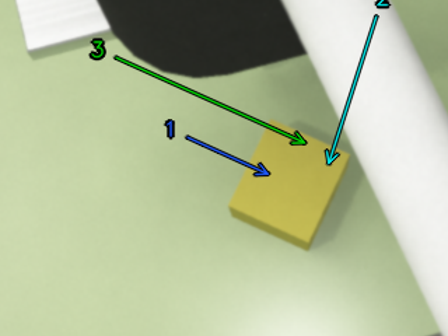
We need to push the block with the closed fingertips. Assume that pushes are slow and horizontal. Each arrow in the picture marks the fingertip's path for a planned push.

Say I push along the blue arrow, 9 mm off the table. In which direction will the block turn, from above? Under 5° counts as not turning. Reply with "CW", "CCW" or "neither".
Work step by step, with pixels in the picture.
The push goes from (187, 137) to (267, 173).
In the picture, it goes mostly right.
The center of mass is at (289, 186).
The push's line passes through the center of mass.
Pushing right, through the center of mass, slides it with almost no turn.
Answer: neither
